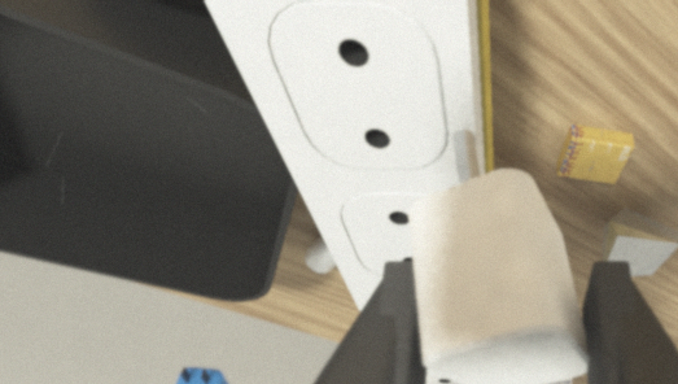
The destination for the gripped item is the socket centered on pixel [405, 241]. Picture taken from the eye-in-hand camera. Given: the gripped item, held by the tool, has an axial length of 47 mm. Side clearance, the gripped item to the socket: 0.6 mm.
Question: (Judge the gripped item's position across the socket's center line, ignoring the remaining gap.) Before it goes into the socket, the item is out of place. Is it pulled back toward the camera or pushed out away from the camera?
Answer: Pulled back
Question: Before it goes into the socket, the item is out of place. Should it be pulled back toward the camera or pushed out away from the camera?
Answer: Pushed out
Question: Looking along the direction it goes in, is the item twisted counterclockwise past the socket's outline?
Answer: Yes.
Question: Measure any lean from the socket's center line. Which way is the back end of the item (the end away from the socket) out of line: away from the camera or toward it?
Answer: Away from the camera
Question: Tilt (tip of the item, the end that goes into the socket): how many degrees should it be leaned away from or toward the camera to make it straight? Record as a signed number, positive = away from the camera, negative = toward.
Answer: 5.0°
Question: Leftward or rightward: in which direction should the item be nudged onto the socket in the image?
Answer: Leftward
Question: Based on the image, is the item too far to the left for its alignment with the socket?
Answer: No
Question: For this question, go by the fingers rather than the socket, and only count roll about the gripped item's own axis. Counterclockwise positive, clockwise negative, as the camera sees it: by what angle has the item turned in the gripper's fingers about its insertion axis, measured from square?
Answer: 19.9°
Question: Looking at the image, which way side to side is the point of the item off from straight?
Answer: Left
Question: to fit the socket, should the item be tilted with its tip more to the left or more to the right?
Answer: right
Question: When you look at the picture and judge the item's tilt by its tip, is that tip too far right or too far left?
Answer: The tip is too far left.
